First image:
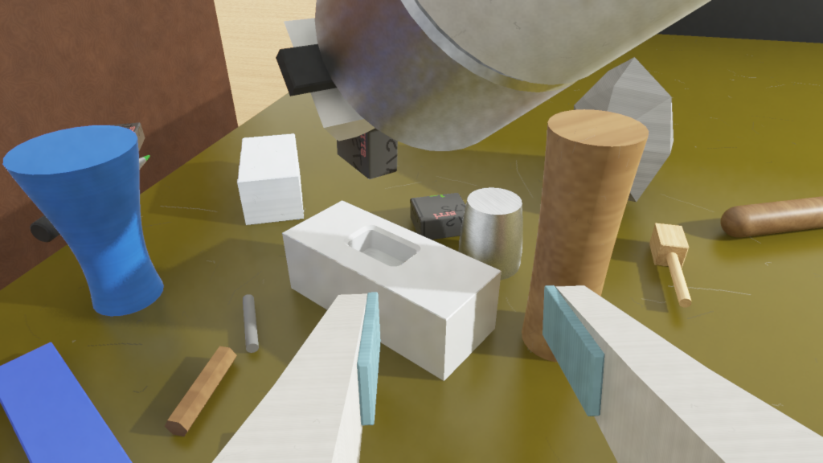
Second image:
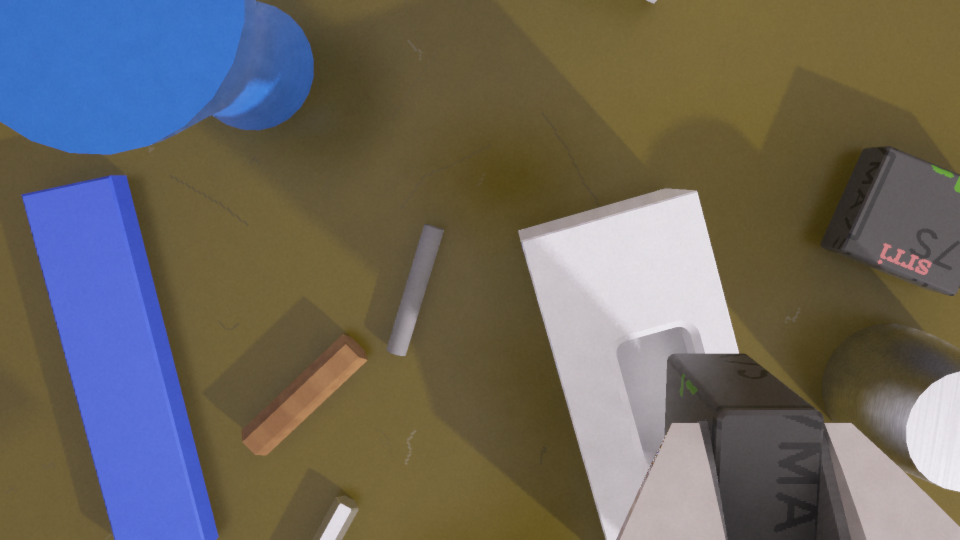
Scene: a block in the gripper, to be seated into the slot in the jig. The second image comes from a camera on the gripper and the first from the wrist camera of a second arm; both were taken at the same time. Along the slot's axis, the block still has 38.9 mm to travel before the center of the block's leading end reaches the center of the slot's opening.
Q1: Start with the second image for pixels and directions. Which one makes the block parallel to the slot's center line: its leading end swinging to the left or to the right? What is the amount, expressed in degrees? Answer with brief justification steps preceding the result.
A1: Leading end at [705, 430]
20 mm back along its center line: [742, 479]
If it were straight, that would be at [740, 474]
The difference has a component of 3.0 px to the right
At about 6.94 px/mm, that's 3.0 / 6.94 = 0.4 mm
Its back end leans asin(0.4 / 20) = 1° that way, so its leading end points to the left
=> 1° right
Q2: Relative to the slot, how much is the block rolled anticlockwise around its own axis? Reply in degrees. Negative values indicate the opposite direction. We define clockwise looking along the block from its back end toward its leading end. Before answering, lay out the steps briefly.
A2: Across its leading end, its midline runs from [666, 430] to [743, 430]
Matched to the slot, that would run from [668, 440] to [742, 420]
So it's rolled about 16° clockwise
=> -16
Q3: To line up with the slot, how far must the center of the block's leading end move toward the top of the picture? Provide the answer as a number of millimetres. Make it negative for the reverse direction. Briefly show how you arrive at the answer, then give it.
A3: Leading end at [705, 430], slot at [669, 400]
Gap along the axis ≈ 38.9 mm
Pushed straight in, it lands at [660, 373]
Its miss has a component of 26.5 px toward the top of the picture
Scale that way ≈ 4.44 px/mm
Offset = 26.5 / 4.44 = 6.0 mm
=> -6.0
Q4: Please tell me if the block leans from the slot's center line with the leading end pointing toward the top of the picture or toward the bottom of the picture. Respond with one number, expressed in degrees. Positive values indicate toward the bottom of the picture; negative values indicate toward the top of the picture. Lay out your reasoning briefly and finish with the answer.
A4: Leading end at [705, 430]
20 mm back along its center line: [742, 479]
If it were straight, that would be at [740, 474]
The difference has a component of 4.5 px toward the bottom of the picture
At about 6.65 px/mm, that's 4.5 / 6.65 = 0.7 mm
Its back end leans asin(0.7 / 20) = 2° that way, so its leading end points toward the top of the picture
=> -2
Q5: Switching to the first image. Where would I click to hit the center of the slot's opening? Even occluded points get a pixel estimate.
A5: [381, 244]
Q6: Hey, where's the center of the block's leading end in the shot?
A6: [366, 162]
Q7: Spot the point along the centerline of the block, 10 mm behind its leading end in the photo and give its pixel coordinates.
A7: [366, 140]
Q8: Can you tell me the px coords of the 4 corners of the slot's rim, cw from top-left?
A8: [344, 240], [370, 225], [419, 248], [394, 265]
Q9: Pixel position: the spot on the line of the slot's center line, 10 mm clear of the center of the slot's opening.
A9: [380, 225]
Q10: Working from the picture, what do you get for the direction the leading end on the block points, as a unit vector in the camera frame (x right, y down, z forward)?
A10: [-0.03, 0.83, 0.56]
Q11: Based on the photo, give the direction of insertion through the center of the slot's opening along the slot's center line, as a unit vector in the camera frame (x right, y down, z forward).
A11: [0.00, 0.84, 0.55]
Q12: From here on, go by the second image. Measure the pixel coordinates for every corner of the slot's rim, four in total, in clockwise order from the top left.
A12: [614, 346], [689, 325], [723, 453], [649, 473]
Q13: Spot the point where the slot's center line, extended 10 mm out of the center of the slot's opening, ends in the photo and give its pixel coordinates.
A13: [679, 413]
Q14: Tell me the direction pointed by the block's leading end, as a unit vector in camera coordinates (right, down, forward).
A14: [0.00, -0.15, 0.99]
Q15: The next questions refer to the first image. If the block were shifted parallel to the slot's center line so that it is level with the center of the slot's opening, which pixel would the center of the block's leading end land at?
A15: [370, 240]
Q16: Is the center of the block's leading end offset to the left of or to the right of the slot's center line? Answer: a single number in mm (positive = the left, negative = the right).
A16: 4.9
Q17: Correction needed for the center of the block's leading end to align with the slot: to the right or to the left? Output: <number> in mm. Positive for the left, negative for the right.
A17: -4.9
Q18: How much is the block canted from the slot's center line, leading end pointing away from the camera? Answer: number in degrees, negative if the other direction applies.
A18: 1
